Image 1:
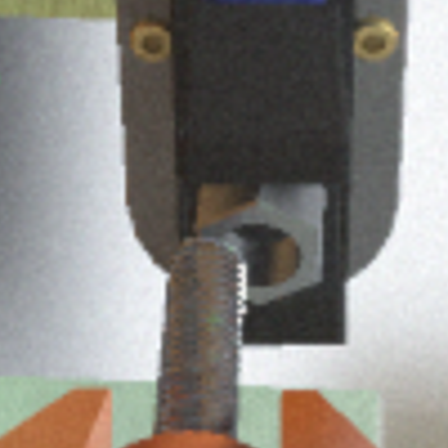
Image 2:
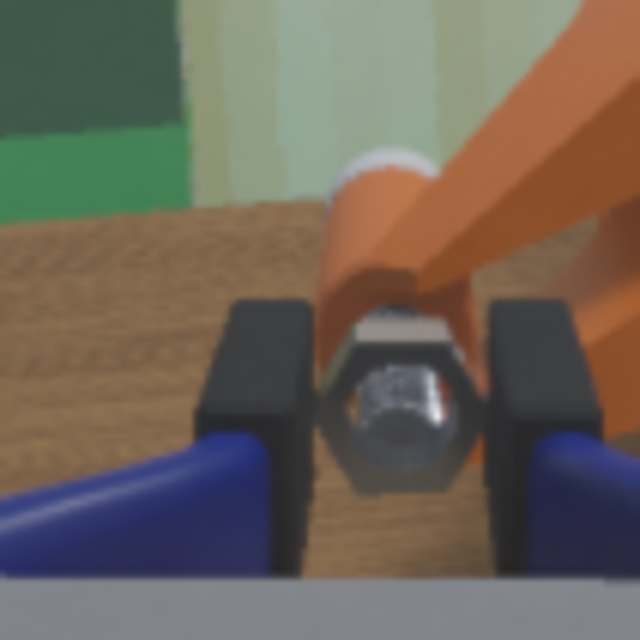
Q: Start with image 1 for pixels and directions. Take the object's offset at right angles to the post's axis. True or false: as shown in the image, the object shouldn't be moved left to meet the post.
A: False
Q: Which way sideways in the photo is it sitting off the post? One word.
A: right
